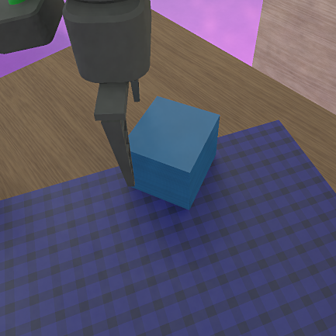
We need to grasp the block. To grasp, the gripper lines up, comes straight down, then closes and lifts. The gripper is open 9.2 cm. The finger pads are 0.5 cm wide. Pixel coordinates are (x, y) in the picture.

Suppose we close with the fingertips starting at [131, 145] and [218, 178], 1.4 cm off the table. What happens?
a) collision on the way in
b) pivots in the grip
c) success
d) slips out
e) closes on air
c
